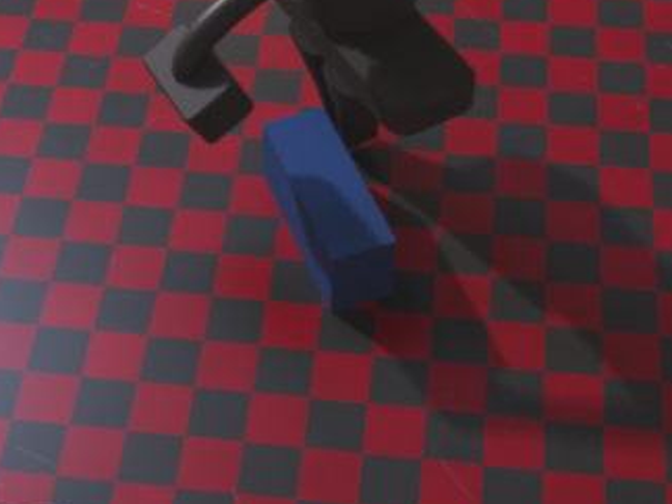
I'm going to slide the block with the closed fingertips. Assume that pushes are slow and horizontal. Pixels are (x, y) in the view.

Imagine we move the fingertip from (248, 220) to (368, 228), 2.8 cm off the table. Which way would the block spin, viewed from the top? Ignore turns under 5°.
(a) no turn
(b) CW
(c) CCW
c
